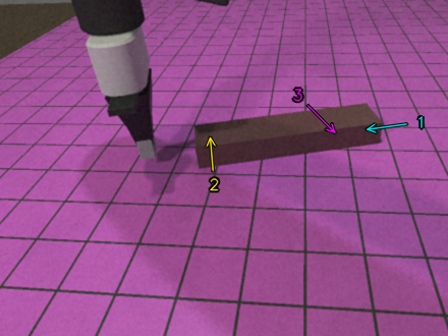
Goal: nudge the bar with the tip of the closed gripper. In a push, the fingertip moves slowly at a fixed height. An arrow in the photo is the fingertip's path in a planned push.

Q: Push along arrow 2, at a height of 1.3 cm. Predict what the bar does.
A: It slides, and turns clockwise by about 20° (seen from above).
